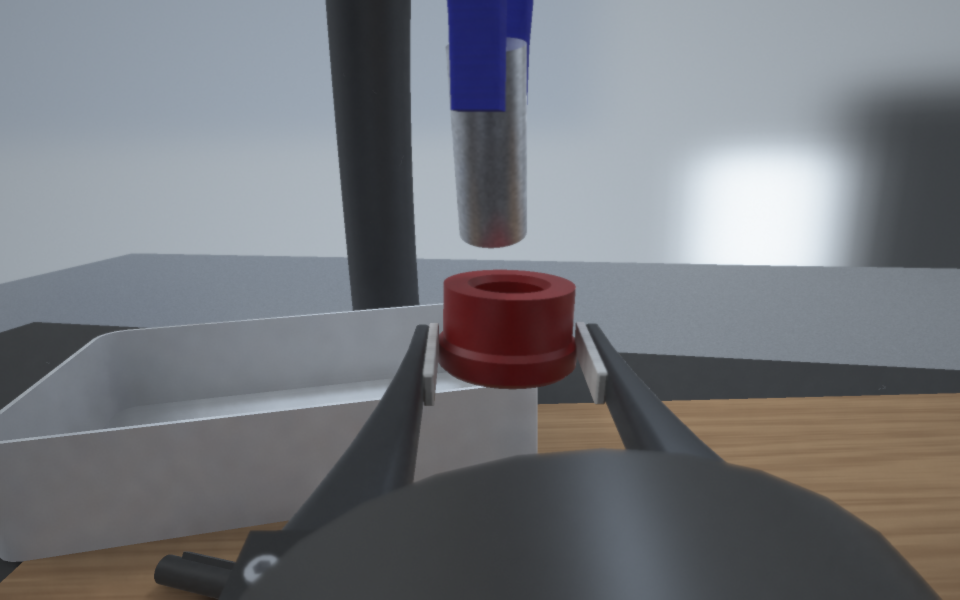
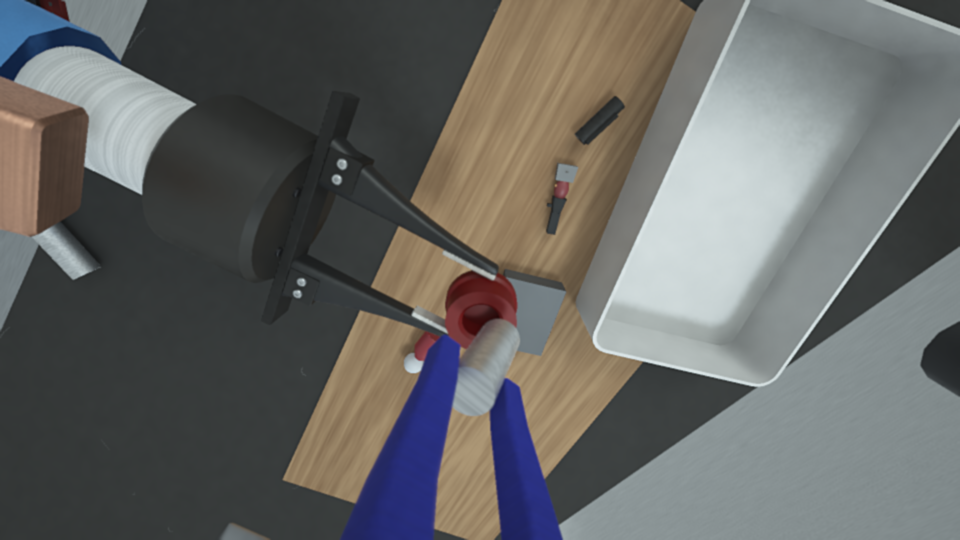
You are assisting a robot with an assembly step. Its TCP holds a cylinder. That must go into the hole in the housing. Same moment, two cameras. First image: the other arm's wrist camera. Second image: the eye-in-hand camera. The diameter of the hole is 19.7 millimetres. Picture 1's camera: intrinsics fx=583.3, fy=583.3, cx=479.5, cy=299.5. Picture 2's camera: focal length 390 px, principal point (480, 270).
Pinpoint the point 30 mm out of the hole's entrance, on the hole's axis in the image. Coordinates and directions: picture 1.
(513, 173)

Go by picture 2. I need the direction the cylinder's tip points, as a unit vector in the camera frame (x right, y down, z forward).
[0.27, -0.22, 0.94]

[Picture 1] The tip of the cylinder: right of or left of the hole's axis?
Left

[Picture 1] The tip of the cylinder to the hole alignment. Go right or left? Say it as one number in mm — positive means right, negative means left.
5.0

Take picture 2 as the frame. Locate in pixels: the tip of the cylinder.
(499, 338)

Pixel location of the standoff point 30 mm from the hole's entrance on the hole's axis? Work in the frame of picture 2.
(480, 361)

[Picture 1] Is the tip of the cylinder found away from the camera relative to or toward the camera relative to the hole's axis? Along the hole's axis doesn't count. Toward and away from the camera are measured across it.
Away

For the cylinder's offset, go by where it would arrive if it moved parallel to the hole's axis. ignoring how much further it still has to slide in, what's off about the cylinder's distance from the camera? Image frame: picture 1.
it's too far

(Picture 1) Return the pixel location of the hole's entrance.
(509, 283)

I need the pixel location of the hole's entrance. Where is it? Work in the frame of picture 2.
(480, 323)

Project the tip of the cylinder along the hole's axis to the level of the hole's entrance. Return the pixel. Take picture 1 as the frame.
(491, 276)

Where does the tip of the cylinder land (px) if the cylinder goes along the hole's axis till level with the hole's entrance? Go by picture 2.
(499, 322)

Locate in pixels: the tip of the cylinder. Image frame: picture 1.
(493, 231)

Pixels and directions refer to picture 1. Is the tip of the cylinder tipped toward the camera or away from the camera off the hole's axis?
Away

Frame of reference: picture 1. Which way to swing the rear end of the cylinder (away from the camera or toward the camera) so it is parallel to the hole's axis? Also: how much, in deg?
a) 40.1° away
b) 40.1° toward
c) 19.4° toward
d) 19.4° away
d

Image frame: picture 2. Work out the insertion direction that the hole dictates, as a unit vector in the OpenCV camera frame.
[0.01, -0.44, 0.90]

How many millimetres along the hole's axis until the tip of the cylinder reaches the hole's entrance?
13.2 mm

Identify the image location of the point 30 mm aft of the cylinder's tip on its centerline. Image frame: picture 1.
(489, 128)

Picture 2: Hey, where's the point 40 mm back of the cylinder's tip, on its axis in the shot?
(476, 378)

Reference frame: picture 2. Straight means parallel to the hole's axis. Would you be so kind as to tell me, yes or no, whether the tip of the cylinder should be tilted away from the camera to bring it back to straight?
No

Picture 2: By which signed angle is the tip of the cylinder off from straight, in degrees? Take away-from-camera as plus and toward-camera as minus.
+13.3°
